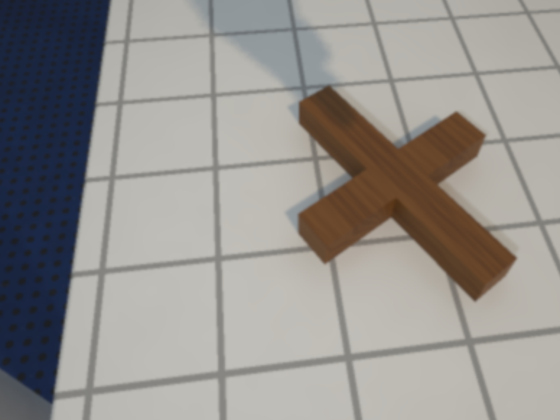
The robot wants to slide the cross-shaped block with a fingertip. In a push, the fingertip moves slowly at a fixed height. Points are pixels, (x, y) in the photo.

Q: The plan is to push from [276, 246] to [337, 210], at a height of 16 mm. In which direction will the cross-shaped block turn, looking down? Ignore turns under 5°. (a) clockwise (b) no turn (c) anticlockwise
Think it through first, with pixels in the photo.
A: In the photo, it goes mostly right.
The center of mass is at [394, 182]. Projected to the push's height, it's at [396, 176].
The push's line passes through the center of mass.
Pushing right, through the center of mass, slides it with almost no turn.
Answer: b
